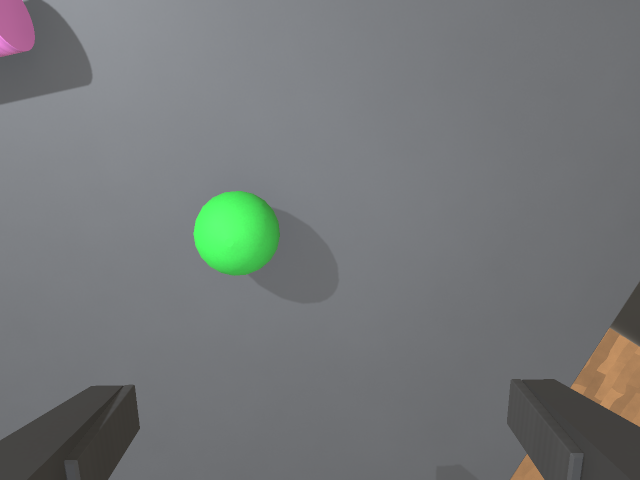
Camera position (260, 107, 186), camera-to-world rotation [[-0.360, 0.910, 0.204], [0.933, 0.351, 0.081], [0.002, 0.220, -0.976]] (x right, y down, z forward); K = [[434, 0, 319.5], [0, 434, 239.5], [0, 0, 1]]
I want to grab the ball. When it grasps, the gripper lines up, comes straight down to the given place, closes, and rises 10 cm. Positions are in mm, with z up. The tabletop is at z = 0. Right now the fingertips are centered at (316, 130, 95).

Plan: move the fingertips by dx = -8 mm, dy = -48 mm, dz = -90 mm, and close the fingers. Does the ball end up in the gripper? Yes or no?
Yes
